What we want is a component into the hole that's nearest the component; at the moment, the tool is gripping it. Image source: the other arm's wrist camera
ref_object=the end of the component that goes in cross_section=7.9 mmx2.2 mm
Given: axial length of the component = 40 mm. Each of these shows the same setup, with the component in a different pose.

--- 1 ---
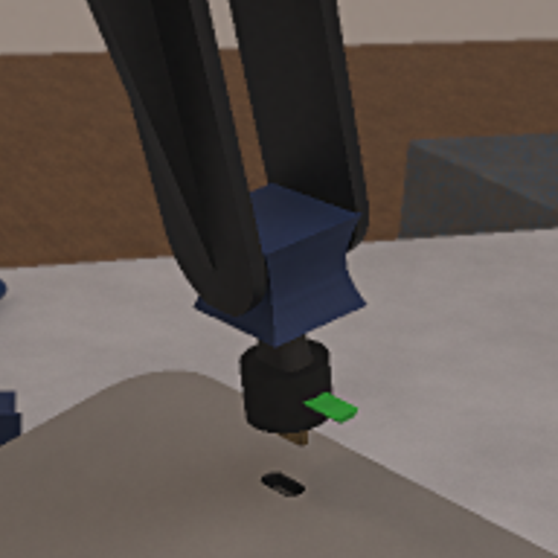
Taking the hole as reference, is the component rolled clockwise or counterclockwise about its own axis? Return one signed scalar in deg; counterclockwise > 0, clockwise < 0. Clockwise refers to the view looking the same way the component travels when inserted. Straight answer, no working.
0
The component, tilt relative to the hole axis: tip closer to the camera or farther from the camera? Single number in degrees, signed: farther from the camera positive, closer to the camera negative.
-2
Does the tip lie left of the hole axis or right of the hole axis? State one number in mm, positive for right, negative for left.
3
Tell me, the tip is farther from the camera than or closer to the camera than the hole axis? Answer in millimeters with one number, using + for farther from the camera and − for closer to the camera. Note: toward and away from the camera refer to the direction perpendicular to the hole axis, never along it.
4
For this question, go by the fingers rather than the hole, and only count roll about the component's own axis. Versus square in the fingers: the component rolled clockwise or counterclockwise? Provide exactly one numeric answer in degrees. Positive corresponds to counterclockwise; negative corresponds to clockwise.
0
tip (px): (291, 437)

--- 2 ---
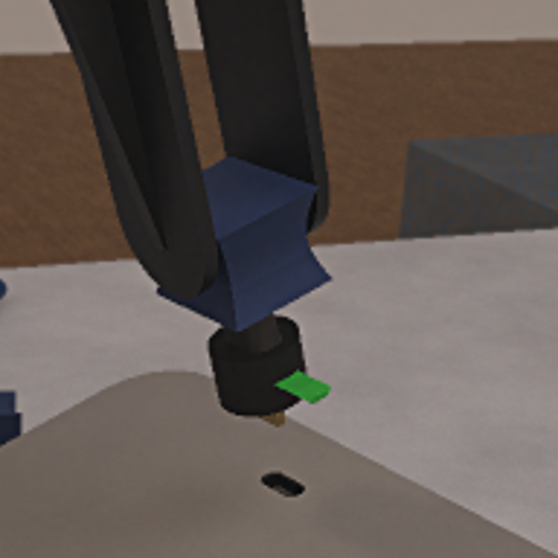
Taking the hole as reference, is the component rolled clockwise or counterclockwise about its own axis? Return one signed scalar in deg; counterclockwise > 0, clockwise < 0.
0
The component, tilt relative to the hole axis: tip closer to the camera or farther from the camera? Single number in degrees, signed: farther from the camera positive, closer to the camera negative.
0
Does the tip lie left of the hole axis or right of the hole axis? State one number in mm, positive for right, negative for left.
0
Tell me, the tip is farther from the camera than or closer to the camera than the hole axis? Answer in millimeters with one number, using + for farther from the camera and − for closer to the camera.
0
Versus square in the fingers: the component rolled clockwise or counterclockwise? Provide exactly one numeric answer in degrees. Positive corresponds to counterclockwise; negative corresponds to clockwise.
0
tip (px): (269, 417)

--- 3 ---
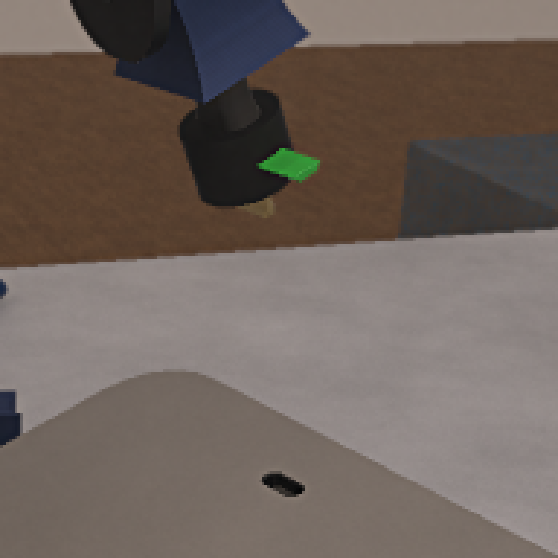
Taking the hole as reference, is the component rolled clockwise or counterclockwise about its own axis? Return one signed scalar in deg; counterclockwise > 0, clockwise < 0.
0
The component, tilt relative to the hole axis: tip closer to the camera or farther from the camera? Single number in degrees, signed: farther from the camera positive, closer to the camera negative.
3
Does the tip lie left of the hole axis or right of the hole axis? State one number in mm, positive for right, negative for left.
4
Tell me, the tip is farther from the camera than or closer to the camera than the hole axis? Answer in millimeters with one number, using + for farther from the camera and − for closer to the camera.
-6
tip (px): (256, 209)

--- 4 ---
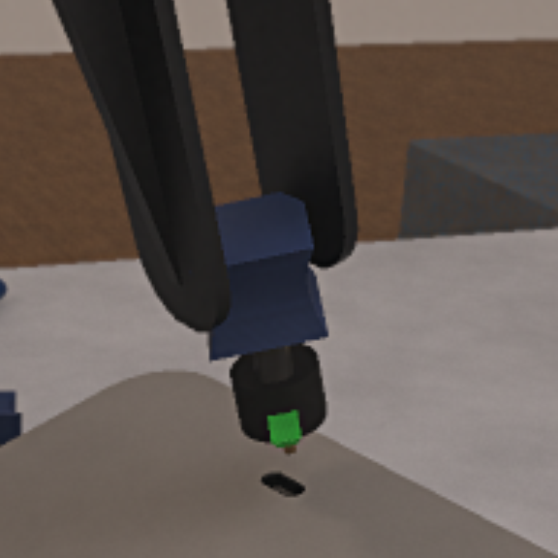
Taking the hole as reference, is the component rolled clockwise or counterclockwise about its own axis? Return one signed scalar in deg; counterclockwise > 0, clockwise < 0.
-34
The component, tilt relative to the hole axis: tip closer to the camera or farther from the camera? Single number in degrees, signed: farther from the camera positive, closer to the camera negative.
0
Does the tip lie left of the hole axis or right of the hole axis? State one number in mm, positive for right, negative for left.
2
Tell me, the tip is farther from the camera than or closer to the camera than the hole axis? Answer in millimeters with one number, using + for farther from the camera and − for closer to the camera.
3
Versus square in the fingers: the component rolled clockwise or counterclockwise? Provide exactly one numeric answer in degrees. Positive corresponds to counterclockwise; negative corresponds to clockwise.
-31
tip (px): (288, 442)

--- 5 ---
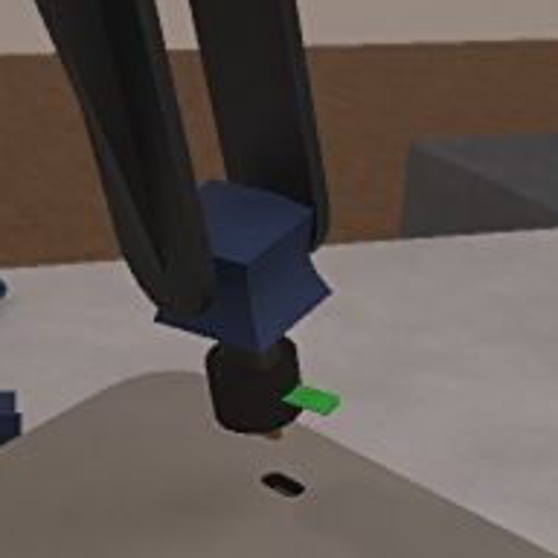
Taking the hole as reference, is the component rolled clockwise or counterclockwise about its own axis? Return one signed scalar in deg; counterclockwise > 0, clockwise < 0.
14
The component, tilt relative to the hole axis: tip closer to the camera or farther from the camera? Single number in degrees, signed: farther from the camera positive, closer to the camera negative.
3
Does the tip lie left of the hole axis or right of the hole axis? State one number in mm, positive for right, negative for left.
-2
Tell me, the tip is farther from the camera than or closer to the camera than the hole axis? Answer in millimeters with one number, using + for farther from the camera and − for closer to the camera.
1
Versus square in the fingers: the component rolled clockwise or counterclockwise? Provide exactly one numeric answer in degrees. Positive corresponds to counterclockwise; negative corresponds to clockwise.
14
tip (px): (263, 432)

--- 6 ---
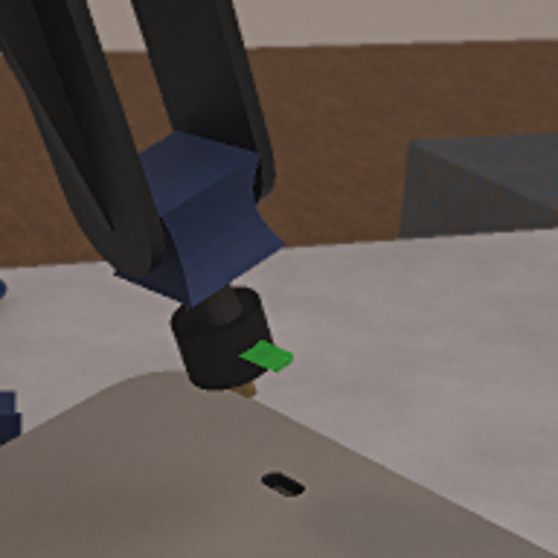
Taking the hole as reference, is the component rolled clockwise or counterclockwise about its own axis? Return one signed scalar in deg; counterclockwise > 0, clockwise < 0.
0
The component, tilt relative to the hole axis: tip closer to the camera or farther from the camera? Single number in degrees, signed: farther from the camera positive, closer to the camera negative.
1
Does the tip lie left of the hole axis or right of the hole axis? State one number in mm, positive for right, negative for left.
-4
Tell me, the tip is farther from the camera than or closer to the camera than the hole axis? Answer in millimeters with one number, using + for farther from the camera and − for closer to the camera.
2
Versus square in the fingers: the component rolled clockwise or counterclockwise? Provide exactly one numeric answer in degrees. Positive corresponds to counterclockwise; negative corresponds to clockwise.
0
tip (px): (240, 389)

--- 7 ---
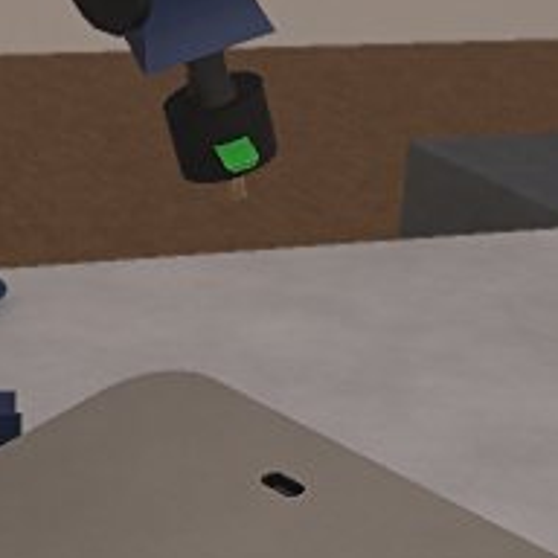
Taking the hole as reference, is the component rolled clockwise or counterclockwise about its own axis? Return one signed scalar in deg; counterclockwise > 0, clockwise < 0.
-25
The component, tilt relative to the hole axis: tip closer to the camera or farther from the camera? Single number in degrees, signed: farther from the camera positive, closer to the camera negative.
-1
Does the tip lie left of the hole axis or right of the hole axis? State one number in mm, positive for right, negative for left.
2
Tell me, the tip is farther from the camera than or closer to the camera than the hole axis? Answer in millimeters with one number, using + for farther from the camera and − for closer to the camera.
0
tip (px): (237, 190)
